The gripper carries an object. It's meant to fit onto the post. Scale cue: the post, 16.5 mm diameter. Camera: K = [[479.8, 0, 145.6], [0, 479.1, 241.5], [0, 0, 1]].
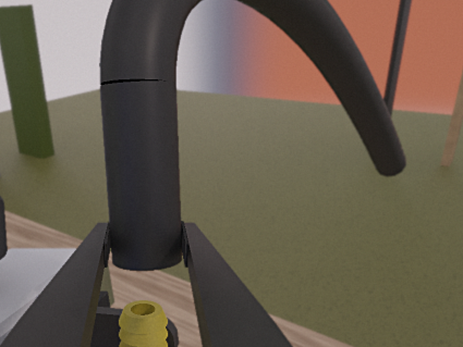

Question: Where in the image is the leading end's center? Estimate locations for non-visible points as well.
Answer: (147, 260)
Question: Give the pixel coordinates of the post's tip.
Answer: (142, 309)
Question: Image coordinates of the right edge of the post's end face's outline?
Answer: (162, 308)
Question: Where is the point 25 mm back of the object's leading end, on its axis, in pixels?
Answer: (143, 181)
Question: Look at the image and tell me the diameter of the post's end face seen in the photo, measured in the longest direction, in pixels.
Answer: 39
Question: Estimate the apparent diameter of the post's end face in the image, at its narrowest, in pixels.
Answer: 19
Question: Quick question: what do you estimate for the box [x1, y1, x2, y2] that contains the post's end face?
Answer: [123, 300, 162, 318]
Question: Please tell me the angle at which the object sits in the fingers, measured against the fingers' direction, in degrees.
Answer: 98
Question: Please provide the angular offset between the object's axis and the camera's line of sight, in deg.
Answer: 73
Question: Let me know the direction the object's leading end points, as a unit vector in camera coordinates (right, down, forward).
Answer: [0.05, 0.97, 0.25]
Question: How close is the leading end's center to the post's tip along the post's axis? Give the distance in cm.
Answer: 1.77 cm
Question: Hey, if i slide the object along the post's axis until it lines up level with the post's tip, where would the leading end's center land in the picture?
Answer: (147, 310)
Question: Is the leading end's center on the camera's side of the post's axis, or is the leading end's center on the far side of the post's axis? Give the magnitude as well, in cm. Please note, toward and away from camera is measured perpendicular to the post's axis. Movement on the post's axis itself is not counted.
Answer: 0.08 cm to the camera's side
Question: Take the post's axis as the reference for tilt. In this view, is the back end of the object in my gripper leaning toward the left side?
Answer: Yes
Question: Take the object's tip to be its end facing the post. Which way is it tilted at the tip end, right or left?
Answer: right
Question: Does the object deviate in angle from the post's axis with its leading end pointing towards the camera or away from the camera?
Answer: towards
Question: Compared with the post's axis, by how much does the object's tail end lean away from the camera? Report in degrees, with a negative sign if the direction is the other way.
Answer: 6
